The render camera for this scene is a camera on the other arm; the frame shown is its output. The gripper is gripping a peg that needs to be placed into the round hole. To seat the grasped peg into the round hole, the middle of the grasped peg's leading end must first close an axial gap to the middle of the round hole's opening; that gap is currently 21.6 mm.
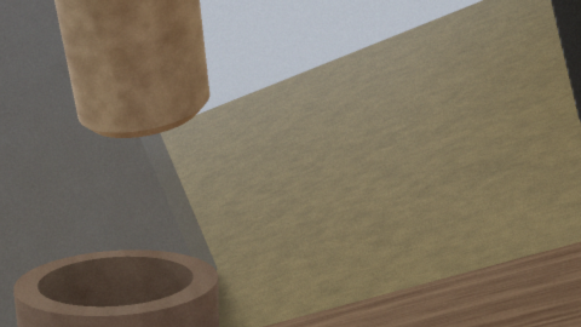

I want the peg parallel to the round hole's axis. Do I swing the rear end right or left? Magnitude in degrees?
right, 6°
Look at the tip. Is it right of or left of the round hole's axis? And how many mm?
right, 7 mm
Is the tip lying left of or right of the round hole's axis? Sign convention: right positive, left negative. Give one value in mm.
+7
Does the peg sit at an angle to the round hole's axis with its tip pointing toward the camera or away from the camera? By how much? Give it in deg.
away, 13°
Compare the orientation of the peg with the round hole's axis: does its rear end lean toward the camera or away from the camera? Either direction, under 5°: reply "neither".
toward
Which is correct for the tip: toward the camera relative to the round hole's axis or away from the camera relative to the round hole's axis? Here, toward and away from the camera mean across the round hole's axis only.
away
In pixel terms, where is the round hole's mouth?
x=114, y=279
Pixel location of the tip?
x=144, y=114
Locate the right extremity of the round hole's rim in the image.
x=193, y=274
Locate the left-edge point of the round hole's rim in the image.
x=37, y=284
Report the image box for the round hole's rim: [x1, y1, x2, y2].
[37, 256, 193, 306]
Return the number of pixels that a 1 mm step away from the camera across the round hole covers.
1.9
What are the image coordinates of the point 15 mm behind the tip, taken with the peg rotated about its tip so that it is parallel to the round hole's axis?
x=140, y=32
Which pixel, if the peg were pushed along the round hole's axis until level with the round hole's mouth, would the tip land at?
x=149, y=222
